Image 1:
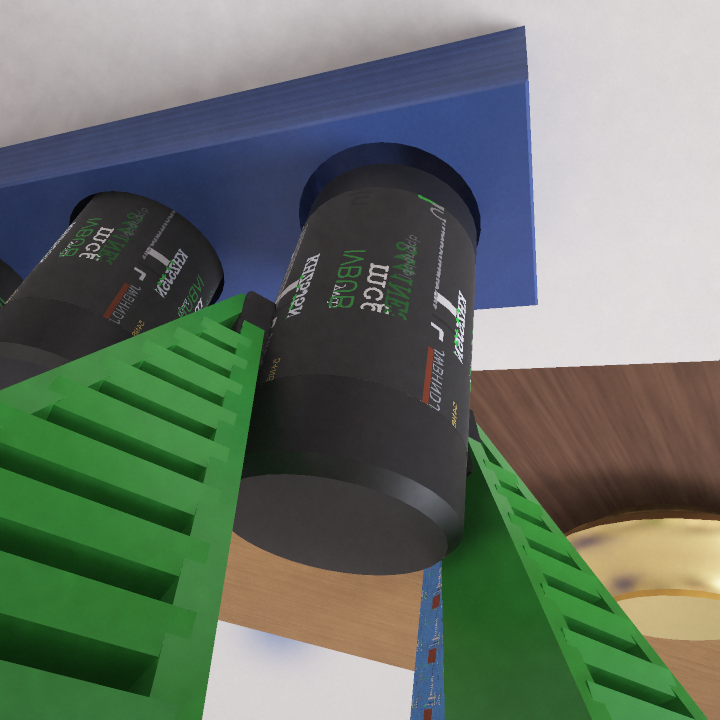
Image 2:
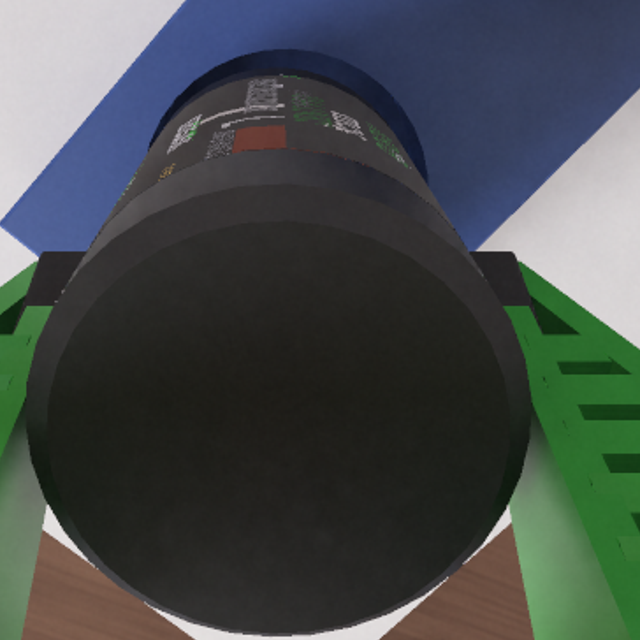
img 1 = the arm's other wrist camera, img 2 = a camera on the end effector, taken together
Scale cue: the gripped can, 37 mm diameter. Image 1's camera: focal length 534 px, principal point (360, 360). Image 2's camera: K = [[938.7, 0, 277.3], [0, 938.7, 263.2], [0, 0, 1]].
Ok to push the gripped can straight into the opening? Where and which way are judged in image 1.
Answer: Yes. It's lined up and straight, so slide it straight in.

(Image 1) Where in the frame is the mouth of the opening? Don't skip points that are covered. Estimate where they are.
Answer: (387, 228)

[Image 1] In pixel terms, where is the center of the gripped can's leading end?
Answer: (391, 236)

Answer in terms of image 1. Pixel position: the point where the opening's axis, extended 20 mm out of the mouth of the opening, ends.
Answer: (374, 290)

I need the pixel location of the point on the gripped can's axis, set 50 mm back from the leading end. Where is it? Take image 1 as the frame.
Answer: (351, 426)

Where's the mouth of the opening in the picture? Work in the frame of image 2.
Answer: (285, 194)

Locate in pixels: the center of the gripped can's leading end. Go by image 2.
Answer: (277, 199)

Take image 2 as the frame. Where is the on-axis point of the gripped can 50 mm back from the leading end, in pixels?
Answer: (277, 343)

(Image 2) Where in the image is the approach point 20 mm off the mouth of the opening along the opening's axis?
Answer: (286, 235)

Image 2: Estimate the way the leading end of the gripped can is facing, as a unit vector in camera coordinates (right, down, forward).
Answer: [0.00, -0.32, 0.95]

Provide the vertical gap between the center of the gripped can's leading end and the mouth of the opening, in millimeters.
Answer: 2.0 mm

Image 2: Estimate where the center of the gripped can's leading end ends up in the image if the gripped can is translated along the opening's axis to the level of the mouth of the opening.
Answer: (277, 196)

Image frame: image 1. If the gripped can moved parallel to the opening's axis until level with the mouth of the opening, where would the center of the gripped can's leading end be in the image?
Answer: (392, 230)

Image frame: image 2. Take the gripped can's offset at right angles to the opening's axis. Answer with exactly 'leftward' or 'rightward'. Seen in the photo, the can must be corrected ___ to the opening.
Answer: rightward

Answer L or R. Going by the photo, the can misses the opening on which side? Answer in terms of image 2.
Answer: L
